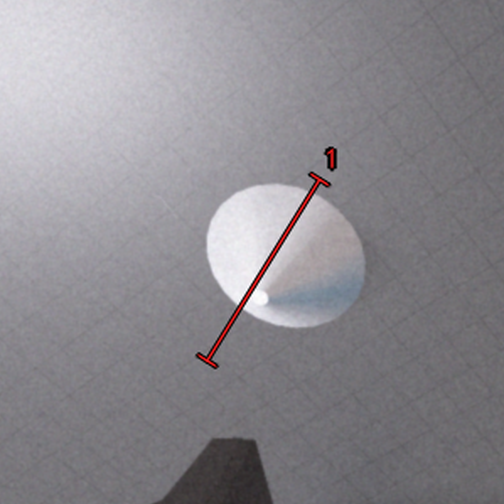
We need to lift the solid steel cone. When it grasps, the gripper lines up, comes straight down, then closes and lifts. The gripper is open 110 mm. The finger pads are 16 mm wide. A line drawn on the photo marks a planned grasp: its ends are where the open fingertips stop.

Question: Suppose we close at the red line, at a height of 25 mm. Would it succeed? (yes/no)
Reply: no
